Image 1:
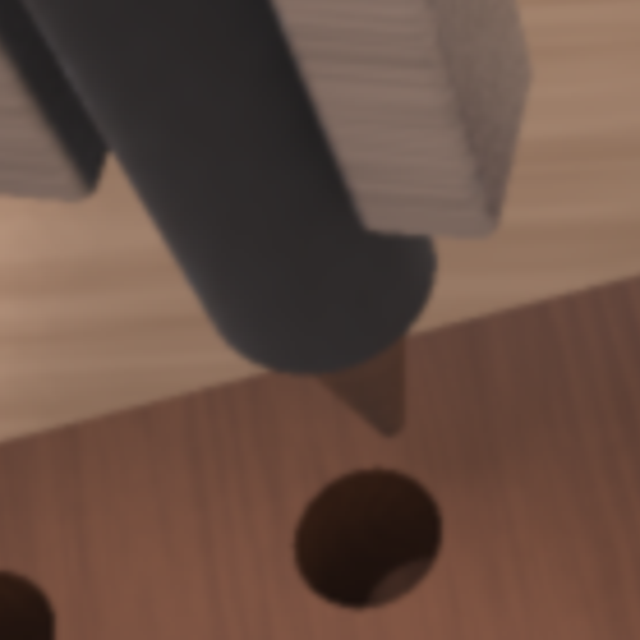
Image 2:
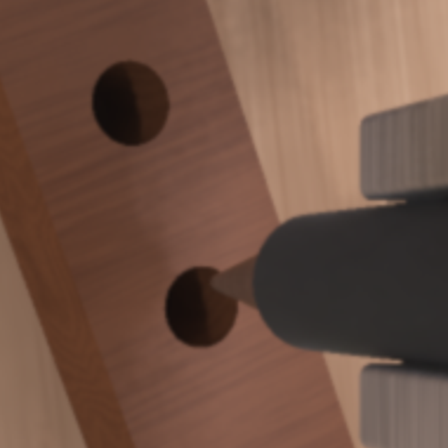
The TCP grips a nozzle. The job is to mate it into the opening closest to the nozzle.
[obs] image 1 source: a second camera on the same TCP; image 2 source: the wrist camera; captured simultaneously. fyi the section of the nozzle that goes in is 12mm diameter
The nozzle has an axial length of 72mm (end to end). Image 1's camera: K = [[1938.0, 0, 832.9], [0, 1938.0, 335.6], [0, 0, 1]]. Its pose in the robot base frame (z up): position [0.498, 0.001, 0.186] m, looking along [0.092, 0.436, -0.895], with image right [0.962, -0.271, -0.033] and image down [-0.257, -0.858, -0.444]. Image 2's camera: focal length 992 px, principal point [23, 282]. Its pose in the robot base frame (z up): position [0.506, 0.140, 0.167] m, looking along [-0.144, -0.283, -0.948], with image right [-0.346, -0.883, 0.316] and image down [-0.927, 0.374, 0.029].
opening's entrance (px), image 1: [368, 537]
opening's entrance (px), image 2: [201, 307]
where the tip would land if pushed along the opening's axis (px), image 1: [428, 488]
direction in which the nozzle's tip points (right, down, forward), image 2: [-0.28, 0.00, 0.96]
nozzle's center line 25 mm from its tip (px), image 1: [320, 271]
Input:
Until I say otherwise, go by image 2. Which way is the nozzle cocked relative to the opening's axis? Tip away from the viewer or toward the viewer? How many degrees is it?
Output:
2° away
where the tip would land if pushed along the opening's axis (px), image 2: [173, 279]
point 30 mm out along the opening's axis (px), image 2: [312, 318]
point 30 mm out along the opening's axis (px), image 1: [268, 396]
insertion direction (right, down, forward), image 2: [-0.32, -0.03, 0.95]
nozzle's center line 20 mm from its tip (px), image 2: [292, 282]
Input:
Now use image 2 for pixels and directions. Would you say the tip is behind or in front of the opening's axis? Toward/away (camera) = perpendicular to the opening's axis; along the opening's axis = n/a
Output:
in front
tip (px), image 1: [390, 423]
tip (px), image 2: [218, 282]
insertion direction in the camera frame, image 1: [0.03, 0.44, 0.90]
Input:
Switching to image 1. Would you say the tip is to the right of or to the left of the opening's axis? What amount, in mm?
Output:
4.9 mm right
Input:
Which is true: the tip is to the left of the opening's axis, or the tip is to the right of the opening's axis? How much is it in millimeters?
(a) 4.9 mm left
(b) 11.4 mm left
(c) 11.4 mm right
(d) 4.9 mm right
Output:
d
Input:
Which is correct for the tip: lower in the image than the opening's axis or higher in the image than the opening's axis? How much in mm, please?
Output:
4.6 mm higher
